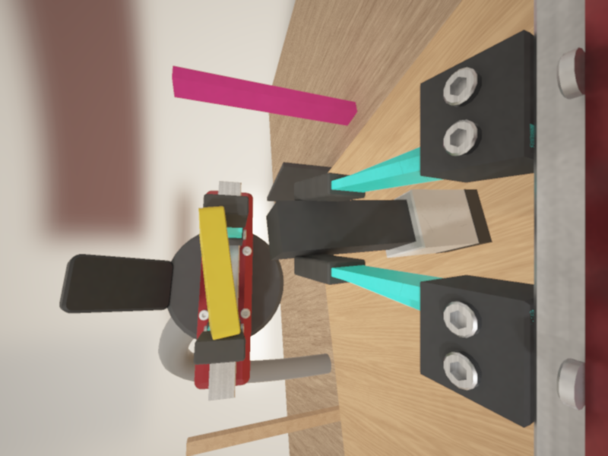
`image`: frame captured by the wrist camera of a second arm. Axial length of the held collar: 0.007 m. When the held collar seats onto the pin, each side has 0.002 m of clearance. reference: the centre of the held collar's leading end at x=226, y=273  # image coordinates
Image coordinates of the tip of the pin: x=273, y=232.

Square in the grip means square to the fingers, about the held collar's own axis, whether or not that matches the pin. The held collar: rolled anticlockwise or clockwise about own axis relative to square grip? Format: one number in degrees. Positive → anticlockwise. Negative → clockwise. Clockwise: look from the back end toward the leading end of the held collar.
3
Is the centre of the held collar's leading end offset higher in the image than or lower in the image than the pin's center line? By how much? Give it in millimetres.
lower, 12.5 mm
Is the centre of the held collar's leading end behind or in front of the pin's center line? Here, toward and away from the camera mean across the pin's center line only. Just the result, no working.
behind
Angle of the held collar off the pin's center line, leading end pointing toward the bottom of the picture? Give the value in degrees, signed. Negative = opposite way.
-3
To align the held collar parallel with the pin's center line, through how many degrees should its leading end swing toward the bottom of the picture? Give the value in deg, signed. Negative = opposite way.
3
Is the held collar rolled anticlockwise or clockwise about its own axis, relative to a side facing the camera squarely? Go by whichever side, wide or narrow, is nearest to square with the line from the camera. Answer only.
anticlockwise
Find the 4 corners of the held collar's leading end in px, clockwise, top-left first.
x=223, y=204, x=241, y=334, x=229, y=326, x=217, y=234
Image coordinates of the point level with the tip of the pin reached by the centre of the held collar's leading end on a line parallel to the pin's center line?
x=269, y=269
